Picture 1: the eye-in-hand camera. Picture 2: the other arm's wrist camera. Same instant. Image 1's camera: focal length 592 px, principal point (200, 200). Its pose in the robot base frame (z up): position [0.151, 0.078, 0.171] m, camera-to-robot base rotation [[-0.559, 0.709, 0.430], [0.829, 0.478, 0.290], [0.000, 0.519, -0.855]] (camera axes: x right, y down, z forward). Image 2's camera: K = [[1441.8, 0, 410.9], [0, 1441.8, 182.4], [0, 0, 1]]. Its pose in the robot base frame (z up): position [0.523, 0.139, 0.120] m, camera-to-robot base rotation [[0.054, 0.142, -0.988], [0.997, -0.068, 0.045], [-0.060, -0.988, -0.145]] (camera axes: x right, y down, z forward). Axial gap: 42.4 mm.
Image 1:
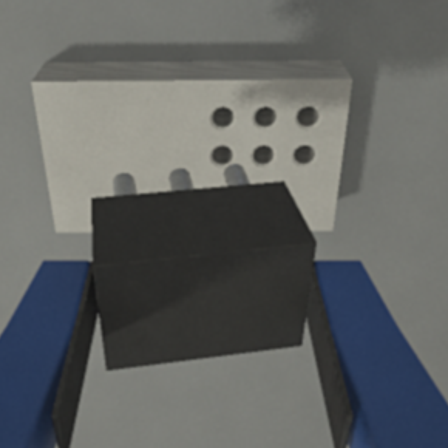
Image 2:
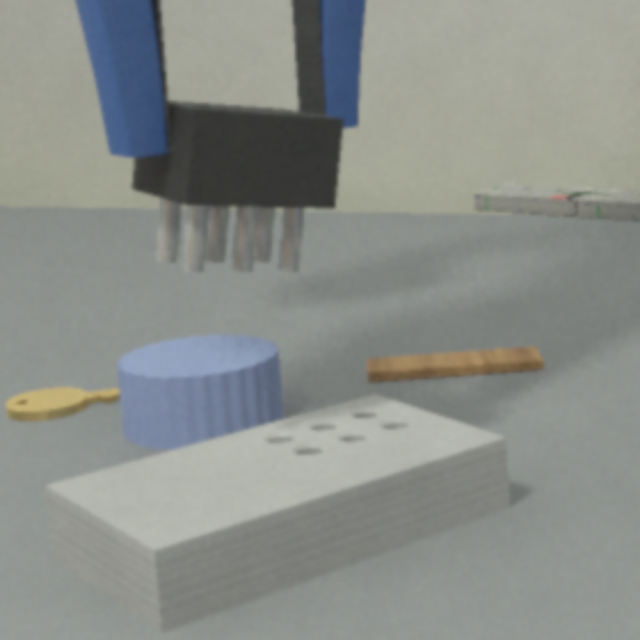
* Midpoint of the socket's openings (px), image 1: (264, 137)
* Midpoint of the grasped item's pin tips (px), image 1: (180, 200)
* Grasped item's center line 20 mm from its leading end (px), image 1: (194, 257)
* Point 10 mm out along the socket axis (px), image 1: (268, 153)
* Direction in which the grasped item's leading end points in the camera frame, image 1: [-0.17, -0.55, 0.82]
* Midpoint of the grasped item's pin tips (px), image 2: (227, 265)
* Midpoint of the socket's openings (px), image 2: (338, 430)
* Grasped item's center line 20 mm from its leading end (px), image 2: (236, 175)
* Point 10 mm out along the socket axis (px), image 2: (335, 389)
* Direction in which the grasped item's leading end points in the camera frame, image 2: [-0.10, 0.99, 0.08]
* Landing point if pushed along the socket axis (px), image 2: (242, 450)
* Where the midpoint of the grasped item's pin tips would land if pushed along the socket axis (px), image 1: (184, 122)
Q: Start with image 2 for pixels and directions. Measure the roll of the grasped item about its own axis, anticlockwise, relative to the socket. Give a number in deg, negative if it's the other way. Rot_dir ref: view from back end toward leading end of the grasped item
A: 0
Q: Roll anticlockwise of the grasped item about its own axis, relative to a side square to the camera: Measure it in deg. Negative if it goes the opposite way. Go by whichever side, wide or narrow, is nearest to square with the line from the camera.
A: 31
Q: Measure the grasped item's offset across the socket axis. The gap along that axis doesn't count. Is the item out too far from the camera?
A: No
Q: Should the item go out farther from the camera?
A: Yes
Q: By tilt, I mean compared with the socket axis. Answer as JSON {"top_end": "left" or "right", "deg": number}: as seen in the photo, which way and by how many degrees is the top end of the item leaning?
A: {"top_end": "right", "deg": 10}
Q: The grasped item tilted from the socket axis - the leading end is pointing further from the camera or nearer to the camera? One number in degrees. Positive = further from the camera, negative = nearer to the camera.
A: -3
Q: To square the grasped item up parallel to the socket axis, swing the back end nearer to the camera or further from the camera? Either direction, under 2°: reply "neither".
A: Nearer
